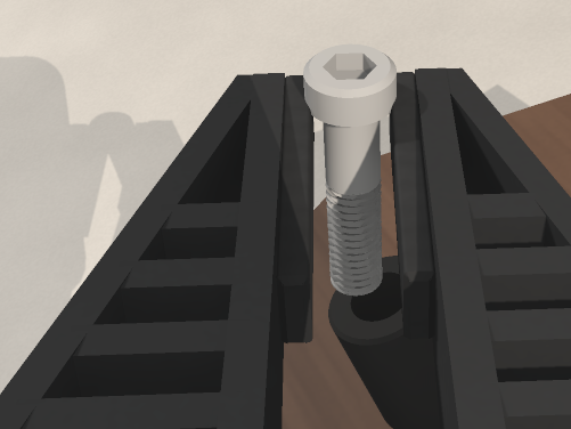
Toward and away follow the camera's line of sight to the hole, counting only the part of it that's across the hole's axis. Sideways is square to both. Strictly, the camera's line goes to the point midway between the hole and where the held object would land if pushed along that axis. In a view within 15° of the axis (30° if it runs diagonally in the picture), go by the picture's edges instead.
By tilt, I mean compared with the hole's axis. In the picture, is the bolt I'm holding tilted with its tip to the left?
Yes
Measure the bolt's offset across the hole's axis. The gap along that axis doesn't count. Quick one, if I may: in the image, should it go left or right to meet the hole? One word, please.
right
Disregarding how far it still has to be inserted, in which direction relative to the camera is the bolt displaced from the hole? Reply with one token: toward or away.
toward
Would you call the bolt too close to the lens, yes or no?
Yes
